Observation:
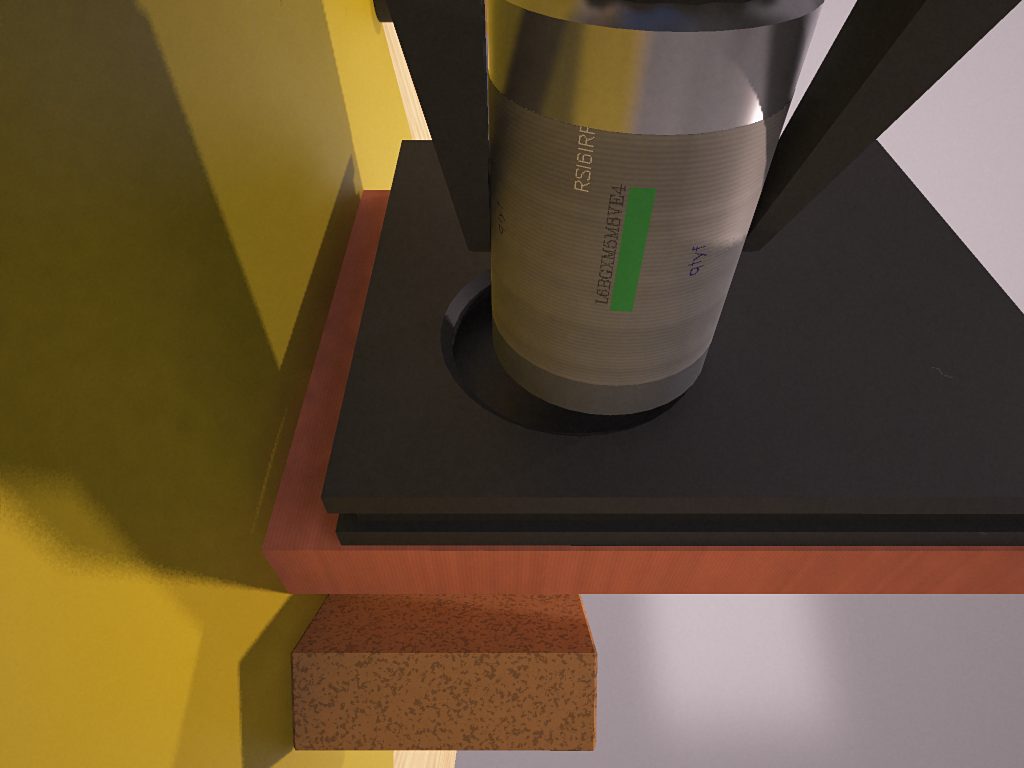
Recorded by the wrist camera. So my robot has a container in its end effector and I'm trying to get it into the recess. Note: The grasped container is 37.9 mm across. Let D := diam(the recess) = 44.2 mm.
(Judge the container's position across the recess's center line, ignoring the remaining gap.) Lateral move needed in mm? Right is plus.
-5.2 mm
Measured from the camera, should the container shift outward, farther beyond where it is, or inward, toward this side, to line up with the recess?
Outward
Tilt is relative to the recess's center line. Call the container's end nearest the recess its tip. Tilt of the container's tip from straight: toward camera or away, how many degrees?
Toward, 2°
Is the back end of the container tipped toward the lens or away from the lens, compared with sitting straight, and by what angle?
Away from the lens, 2°
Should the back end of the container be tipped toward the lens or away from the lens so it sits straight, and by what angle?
Toward the lens, 2°
